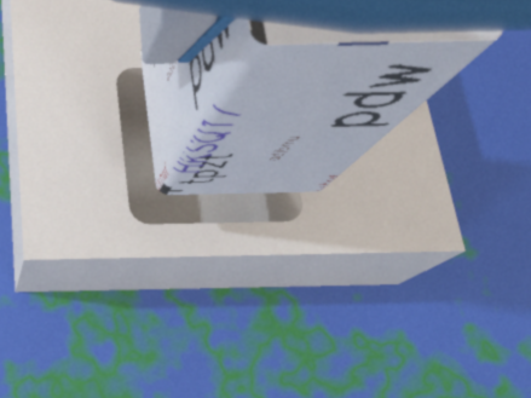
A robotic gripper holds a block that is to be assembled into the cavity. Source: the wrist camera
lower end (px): (229, 115)
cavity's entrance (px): (206, 141)
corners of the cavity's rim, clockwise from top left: (114, 68), (276, 64), (305, 221), (130, 224)
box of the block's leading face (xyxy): [139, 41, 327, 195]
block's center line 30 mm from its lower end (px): (284, 36)
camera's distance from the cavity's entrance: 18.5 cm
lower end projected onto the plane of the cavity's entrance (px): (206, 148)
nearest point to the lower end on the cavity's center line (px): (229, 108)
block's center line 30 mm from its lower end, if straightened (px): (284, 36)

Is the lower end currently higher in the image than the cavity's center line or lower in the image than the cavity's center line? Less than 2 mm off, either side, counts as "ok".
ok

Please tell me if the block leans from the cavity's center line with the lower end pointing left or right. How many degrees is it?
0°

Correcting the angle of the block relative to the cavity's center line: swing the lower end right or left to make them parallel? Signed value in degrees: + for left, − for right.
0
